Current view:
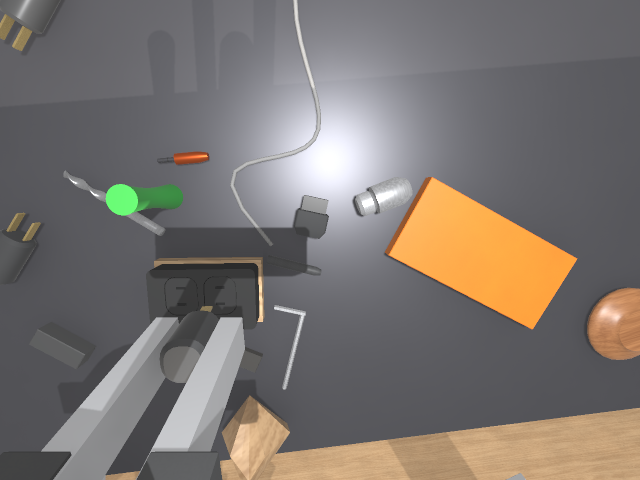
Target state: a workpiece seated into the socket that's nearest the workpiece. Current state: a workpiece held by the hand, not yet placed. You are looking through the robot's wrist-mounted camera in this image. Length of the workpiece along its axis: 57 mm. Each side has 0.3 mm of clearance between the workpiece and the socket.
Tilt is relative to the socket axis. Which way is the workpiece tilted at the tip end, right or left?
Left
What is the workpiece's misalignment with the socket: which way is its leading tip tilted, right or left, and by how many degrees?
Left, 4 degrees
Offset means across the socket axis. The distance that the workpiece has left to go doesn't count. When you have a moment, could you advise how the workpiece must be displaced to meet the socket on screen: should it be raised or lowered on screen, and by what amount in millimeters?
Raised, 3.1 mm
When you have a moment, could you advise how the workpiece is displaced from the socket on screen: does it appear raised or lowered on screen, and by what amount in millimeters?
Lowered, 3.1 mm
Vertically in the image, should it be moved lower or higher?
Higher
